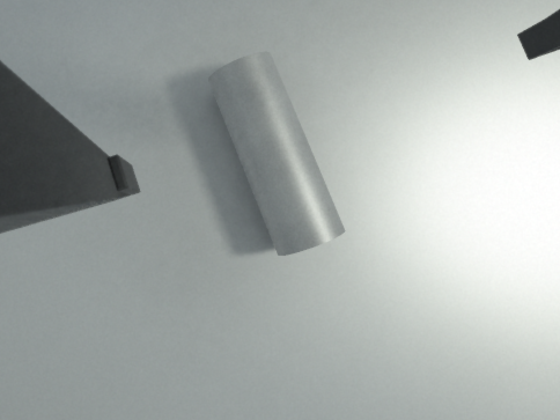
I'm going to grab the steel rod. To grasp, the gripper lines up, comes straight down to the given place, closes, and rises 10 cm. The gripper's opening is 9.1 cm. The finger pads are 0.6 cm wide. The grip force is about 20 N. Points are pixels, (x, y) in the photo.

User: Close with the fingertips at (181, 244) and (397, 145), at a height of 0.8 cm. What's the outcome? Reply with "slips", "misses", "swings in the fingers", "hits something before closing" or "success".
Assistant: success
